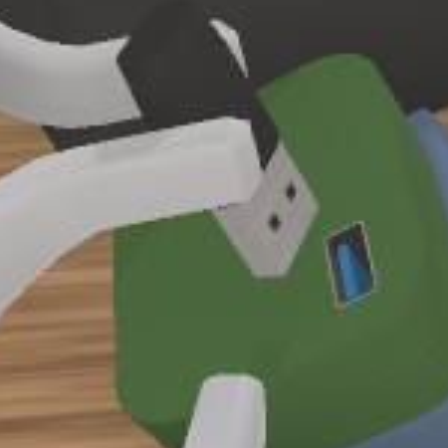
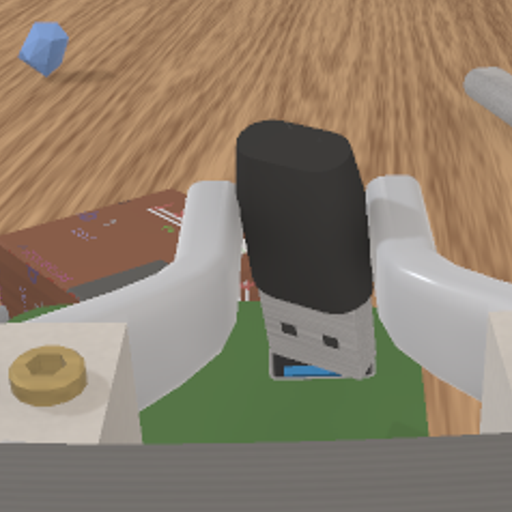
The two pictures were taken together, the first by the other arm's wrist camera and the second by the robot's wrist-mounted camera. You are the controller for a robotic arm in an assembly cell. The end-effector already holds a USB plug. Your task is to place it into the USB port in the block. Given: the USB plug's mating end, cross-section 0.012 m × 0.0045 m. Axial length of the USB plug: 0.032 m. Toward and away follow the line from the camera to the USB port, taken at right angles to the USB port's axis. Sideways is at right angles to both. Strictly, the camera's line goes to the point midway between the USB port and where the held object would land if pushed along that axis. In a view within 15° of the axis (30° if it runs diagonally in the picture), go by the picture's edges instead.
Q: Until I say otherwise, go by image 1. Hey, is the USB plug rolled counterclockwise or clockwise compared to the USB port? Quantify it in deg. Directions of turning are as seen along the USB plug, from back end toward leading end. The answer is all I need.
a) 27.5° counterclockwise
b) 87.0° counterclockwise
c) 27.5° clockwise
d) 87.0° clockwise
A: c
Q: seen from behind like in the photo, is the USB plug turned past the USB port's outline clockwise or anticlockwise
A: clockwise
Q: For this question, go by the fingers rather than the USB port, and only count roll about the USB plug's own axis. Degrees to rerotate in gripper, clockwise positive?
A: -27.7°
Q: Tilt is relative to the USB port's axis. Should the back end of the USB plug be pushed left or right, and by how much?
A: Left, 4.9°
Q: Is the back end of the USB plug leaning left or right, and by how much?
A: Right, 4.9°
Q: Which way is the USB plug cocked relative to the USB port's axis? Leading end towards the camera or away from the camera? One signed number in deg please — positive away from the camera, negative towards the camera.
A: -3.5
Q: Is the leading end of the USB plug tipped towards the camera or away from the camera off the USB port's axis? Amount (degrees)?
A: Towards, 3.5°
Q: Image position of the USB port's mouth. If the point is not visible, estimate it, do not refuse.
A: (350, 263)
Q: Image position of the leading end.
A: (288, 242)
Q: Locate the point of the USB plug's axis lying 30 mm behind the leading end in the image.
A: (162, 43)
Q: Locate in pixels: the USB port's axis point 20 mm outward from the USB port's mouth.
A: (269, 156)
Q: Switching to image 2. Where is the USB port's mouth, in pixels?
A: (322, 360)
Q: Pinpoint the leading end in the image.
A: (323, 353)
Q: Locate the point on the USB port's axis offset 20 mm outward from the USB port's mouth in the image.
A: (320, 254)
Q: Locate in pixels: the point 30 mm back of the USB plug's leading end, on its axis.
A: (294, 158)
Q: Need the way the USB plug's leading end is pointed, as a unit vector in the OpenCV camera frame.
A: [0.10, 0.77, 0.63]
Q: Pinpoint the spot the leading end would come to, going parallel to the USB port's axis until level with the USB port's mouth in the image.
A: (323, 390)
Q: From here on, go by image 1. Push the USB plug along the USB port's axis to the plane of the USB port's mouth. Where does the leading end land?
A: (318, 279)
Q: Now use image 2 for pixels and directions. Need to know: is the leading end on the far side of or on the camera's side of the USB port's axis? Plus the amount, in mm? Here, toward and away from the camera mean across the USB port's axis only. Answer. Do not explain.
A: Camera's side, 5 mm
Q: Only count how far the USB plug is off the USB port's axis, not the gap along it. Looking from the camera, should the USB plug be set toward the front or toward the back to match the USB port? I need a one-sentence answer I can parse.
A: It should be set toward the back.
